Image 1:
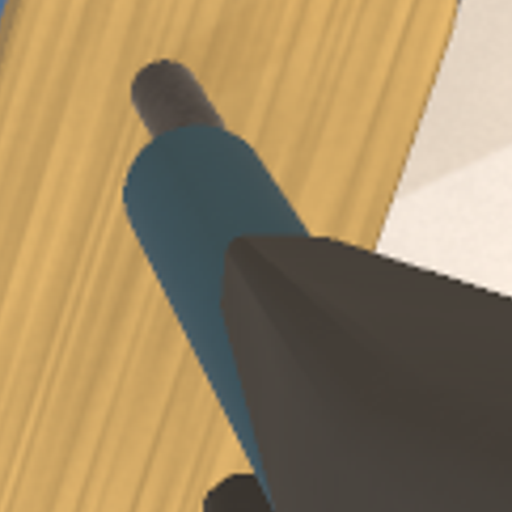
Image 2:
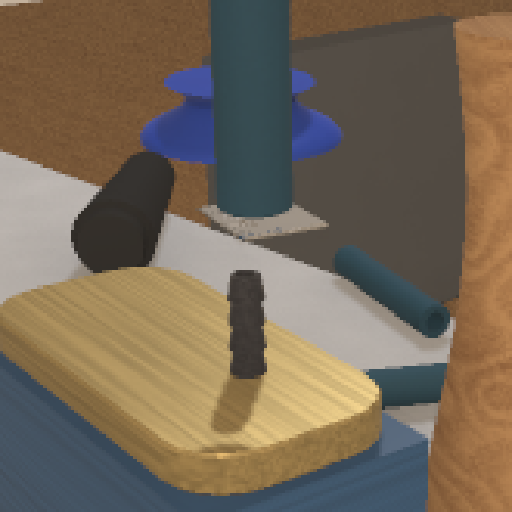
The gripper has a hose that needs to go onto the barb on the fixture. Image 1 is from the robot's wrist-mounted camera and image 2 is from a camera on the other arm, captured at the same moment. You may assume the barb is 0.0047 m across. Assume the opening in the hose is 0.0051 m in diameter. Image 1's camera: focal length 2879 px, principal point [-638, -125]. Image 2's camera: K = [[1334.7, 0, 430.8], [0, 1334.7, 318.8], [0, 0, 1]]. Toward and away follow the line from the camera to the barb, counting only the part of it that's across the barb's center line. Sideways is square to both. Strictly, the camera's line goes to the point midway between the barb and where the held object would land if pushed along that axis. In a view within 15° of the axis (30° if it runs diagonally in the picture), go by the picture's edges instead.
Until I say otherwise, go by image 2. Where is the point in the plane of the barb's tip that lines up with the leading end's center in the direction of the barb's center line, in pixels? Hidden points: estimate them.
[256, 270]
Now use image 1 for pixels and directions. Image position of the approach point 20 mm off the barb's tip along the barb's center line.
[266, 260]
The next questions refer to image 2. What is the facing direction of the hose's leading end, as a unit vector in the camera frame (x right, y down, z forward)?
[-0.03, 0.92, 0.39]
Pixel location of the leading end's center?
[255, 207]
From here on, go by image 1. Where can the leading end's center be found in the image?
[194, 191]
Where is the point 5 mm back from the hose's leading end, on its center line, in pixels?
[210, 218]
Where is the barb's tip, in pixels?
[200, 151]
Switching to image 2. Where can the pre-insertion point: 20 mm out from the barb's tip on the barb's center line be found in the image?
[240, 113]
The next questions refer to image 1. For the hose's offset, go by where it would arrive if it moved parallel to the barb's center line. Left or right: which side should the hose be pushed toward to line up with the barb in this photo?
right
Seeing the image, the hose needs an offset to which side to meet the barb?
The right
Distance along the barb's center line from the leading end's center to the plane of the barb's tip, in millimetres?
8.2 mm
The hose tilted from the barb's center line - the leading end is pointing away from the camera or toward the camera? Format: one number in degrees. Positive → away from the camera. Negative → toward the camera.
0
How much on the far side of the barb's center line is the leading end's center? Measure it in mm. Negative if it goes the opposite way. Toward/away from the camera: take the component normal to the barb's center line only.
-1.1
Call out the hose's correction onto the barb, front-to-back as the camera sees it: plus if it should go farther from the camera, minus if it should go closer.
+1.1 mm
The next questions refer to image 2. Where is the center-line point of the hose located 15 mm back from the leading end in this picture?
[251, 83]
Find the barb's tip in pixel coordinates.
[245, 274]
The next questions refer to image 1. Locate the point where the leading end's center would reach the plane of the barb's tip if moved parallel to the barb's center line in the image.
[170, 149]
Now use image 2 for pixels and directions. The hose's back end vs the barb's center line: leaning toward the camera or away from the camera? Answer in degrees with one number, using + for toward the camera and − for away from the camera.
0
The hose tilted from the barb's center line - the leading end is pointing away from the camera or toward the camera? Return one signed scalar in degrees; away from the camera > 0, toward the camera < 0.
0
